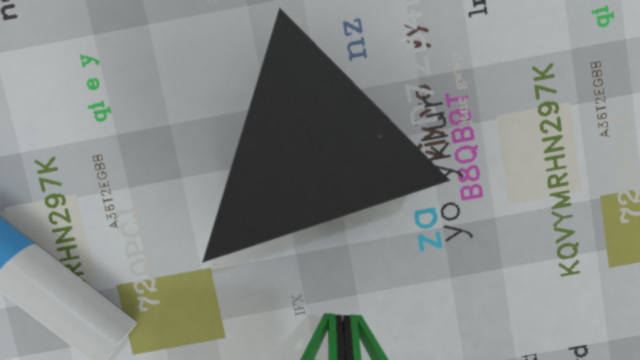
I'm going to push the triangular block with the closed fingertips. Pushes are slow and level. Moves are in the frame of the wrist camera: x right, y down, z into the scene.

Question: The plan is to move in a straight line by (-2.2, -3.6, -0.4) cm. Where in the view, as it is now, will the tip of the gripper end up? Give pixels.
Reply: (260, 187)

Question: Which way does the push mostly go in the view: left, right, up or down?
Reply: up

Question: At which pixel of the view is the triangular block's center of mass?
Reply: (311, 149)

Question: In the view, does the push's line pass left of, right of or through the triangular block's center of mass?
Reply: Left of it

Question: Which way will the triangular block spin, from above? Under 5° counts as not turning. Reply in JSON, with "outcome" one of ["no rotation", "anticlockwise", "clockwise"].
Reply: {"outcome": "clockwise"}

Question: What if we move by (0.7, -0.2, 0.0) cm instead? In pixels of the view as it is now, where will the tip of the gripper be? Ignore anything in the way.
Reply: (366, 313)

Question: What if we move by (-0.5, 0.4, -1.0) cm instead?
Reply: (325, 348)

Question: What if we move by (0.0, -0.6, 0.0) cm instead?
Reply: (342, 296)

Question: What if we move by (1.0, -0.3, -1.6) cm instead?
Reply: (389, 327)
